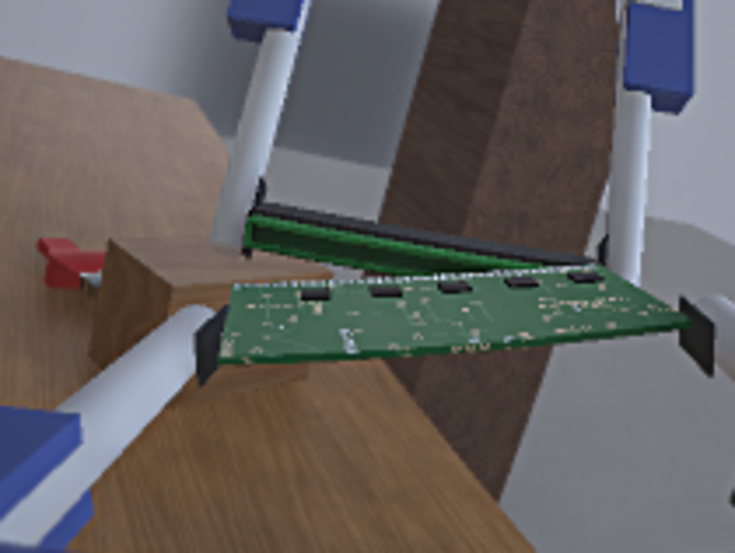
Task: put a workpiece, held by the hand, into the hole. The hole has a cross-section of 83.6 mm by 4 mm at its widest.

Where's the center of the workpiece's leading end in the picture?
(421, 279)
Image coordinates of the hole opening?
(424, 265)
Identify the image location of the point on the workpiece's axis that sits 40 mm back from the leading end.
(460, 334)
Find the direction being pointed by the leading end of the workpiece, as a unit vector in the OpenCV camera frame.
[-0.20, -0.03, 0.98]
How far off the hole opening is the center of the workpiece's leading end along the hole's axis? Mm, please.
Hard to tell from nearly end-on: roughly 0 to 20 mm. A look from the side would settle it.
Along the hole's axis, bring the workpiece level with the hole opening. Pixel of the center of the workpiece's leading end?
(423, 267)
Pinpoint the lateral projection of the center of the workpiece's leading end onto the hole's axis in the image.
(422, 278)
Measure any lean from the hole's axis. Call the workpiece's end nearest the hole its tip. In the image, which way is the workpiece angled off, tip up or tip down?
Tip up
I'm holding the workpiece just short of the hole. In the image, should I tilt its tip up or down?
Down
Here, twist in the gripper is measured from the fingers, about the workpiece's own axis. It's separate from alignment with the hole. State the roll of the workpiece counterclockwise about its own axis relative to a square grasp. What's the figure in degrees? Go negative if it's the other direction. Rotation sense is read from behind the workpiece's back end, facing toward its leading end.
0
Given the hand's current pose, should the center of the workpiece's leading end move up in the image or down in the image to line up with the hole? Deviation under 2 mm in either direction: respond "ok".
ok
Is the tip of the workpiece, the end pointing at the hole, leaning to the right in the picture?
No
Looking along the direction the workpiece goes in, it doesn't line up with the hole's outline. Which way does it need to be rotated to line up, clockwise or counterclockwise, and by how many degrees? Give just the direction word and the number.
clockwise 11
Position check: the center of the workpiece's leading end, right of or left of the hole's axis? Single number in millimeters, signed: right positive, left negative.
0
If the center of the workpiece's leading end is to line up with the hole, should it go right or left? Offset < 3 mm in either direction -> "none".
none
